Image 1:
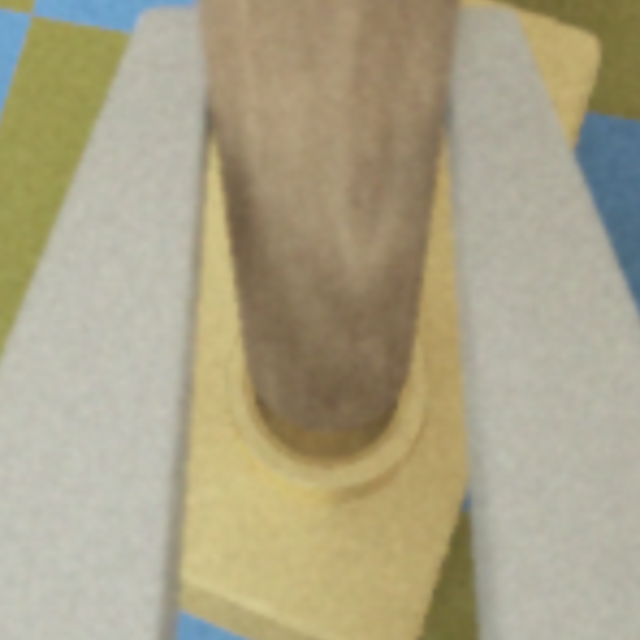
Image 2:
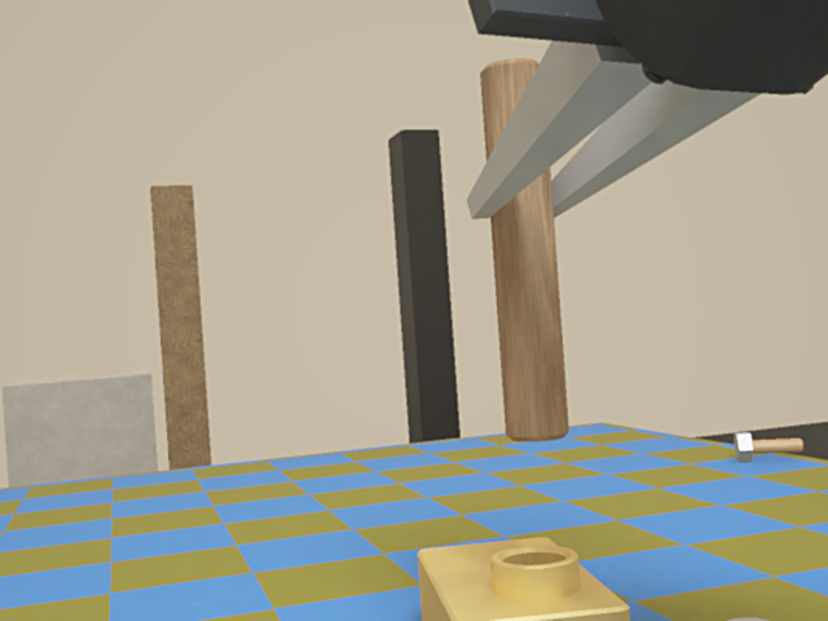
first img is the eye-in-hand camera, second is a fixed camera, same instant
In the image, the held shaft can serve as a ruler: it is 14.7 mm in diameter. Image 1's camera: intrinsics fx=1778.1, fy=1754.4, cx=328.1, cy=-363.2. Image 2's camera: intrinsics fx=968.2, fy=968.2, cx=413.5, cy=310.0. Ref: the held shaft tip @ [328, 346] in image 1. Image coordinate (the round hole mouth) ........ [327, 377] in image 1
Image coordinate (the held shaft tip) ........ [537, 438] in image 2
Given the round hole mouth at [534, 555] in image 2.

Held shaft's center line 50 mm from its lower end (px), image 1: [328, 123]
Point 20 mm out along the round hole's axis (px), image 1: [327, 318]
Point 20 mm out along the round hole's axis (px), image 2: [528, 470]
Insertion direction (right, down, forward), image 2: [0.07, 1.00, -0.01]
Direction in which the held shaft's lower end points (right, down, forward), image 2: [0.07, 1.00, -0.01]
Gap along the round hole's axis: 28 mm
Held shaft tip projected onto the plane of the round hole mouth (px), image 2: [546, 559]
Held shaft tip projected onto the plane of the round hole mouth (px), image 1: [328, 427]
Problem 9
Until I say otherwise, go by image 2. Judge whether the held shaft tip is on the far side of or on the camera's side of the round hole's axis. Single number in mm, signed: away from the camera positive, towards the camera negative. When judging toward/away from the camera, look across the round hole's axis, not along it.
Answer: -4
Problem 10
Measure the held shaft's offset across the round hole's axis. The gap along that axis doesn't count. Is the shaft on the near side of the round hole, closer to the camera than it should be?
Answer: Yes
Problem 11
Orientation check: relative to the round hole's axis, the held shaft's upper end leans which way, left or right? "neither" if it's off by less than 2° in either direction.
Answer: neither
